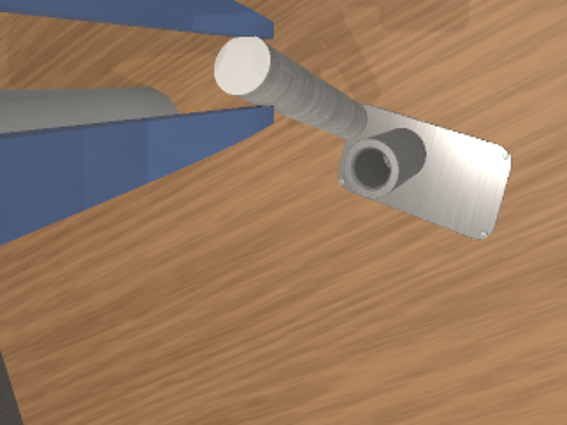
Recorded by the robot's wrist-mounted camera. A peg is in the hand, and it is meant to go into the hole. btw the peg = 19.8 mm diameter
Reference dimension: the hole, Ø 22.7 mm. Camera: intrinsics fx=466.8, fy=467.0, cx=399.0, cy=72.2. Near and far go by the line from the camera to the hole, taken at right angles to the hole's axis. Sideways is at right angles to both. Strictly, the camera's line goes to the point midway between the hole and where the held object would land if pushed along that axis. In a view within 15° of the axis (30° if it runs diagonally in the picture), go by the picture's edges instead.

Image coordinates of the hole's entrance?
(370, 168)
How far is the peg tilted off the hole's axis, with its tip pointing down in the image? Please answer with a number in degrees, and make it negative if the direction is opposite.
13
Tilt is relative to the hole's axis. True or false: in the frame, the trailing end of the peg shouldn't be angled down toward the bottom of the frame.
False
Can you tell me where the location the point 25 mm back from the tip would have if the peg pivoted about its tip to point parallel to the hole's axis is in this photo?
(326, 124)
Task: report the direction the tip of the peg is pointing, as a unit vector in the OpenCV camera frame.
[0.24, 0.27, 0.93]
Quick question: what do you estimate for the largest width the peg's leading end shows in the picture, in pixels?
39 px
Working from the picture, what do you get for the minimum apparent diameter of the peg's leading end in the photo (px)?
35 px
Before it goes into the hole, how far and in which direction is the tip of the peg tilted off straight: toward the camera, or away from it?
10° away from the camera
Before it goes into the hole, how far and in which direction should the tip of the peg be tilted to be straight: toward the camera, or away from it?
10° toward the camera
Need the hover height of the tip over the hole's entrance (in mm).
33.8 mm
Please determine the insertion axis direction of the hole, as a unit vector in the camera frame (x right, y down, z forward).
[0.33, 0.00, 0.94]
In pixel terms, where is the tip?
(349, 119)
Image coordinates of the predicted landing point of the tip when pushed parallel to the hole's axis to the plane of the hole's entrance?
(374, 114)
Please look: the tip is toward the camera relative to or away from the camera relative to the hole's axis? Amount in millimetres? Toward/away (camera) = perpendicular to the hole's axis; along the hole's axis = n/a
toward, 13.6 mm
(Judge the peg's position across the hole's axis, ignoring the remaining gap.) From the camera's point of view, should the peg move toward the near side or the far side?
Toward the far side.
